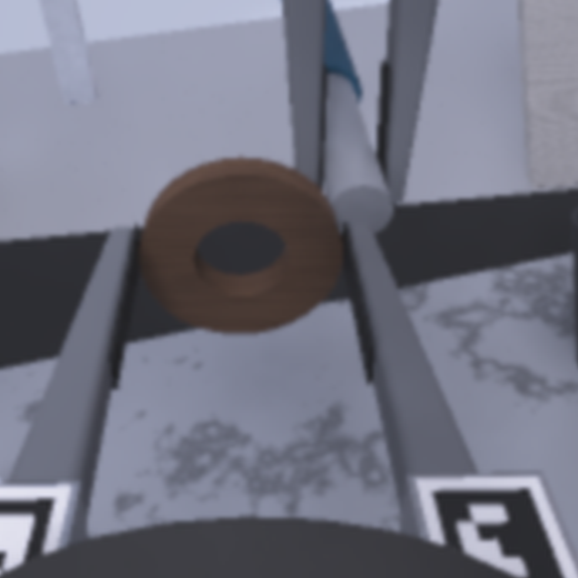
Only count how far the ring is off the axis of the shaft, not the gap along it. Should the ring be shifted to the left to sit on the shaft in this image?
No
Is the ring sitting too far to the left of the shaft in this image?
Yes
